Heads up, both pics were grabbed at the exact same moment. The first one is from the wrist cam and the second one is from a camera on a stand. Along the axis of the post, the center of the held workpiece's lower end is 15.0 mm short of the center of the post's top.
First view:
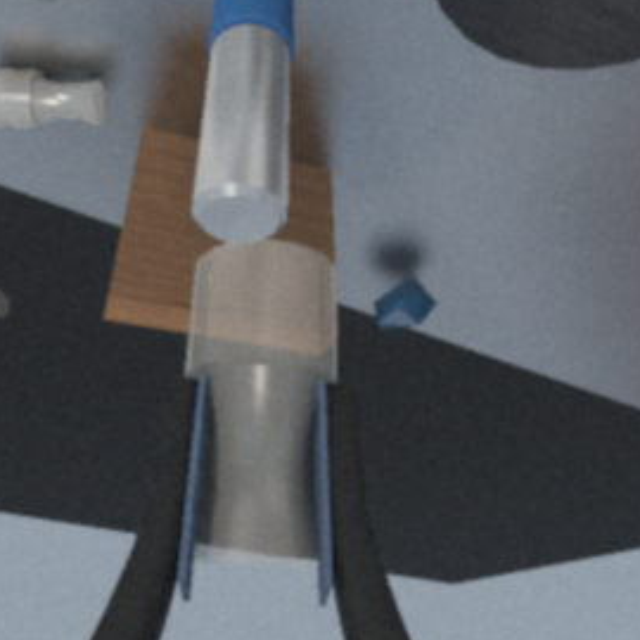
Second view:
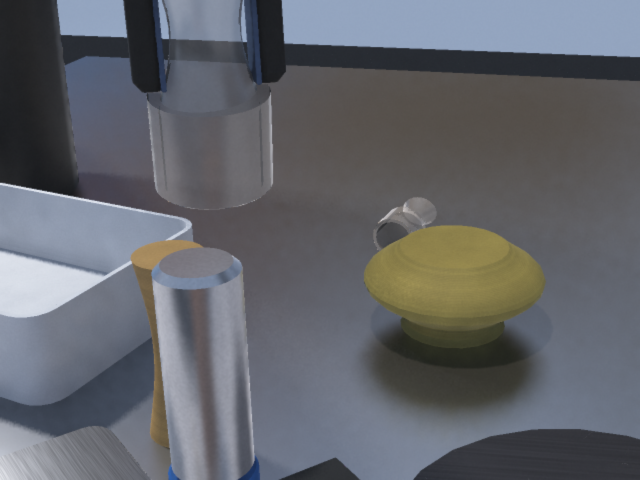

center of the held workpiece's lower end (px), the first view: (265, 271)
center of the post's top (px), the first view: (239, 220)
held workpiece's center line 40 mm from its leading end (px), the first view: (255, 521)
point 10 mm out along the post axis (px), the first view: (236, 263)
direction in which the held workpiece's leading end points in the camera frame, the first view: [0.03, -0.86, 0.50]
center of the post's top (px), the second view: (196, 262)
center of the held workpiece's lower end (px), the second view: (214, 182)
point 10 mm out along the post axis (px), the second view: (192, 217)
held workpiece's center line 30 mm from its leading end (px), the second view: (206, 42)
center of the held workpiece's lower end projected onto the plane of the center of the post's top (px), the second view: (219, 248)
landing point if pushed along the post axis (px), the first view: (267, 204)

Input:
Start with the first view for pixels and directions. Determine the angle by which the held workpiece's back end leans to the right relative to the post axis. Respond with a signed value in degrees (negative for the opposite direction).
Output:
0.2

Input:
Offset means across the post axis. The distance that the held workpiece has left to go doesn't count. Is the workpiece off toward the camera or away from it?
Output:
toward

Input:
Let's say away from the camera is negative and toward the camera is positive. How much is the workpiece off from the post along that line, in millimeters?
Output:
+5.7 mm

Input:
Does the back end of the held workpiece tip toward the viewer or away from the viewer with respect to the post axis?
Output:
away

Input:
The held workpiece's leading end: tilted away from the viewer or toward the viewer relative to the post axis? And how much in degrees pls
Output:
toward, 7.4 deg

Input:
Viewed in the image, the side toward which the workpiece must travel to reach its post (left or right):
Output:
Left

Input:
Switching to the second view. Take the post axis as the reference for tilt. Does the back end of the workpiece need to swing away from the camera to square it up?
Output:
Yes
